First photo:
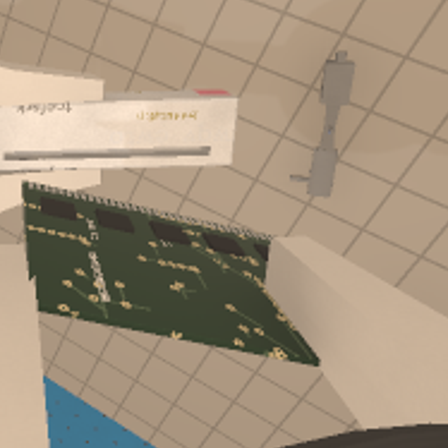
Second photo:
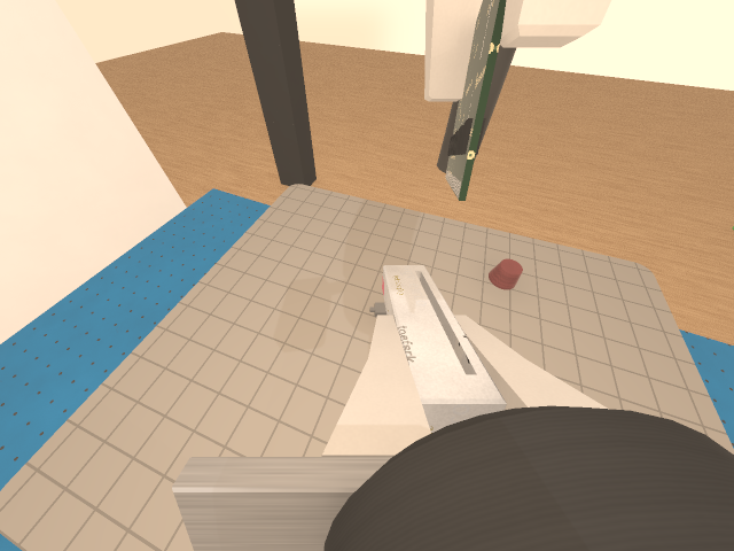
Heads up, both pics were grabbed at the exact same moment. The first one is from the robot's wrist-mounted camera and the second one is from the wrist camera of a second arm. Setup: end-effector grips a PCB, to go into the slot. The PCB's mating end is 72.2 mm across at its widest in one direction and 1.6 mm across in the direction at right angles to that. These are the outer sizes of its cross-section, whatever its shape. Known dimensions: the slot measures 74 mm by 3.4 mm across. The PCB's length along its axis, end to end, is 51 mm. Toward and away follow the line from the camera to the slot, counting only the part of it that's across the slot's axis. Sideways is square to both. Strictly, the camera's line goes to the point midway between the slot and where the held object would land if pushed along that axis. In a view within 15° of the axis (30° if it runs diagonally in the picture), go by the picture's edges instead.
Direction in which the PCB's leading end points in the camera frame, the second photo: [-0.04, 0.90, 0.43]
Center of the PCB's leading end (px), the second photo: (451, 185)
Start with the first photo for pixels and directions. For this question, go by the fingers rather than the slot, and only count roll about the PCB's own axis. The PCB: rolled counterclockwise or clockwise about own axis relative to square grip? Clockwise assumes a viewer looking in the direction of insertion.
Clockwise
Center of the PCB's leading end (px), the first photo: (152, 211)
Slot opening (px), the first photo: (107, 153)
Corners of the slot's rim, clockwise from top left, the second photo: (414, 270), (420, 270), (476, 374), (465, 374)
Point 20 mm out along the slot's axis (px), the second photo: (443, 264)
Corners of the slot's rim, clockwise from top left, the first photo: (3, 151), (210, 146), (209, 155), (3, 160)
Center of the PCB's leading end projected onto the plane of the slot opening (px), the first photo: (117, 152)
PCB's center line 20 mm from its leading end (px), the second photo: (463, 121)
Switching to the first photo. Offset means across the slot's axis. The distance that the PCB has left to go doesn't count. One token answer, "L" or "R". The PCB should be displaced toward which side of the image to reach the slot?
L
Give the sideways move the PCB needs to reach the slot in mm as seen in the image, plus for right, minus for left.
-3.2 mm
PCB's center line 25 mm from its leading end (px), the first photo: (181, 263)
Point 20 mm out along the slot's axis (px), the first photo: (117, 173)
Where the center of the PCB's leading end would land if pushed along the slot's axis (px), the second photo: (433, 302)
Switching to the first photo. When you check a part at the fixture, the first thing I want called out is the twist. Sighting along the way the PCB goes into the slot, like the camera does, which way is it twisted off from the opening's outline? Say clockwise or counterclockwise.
clockwise
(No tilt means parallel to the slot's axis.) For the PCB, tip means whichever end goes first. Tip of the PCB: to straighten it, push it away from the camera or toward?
Away
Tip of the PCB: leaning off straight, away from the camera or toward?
Toward
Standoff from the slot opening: 49.6 mm
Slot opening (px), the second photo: (436, 306)
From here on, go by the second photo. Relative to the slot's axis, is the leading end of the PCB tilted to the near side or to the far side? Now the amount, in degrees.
1° to the near side
